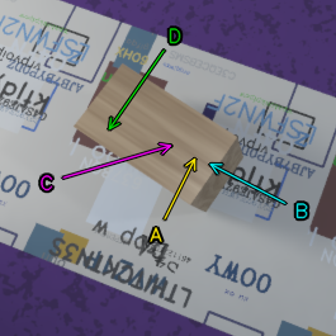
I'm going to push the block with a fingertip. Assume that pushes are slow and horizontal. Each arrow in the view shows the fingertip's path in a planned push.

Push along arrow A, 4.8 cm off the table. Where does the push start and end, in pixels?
From (164, 219) to (194, 159)

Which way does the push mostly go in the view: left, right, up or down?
up

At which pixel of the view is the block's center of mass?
(167, 143)

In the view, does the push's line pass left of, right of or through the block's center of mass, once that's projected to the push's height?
Right of it

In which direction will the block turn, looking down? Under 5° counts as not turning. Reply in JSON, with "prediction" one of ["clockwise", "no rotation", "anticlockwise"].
{"prediction": "anticlockwise"}
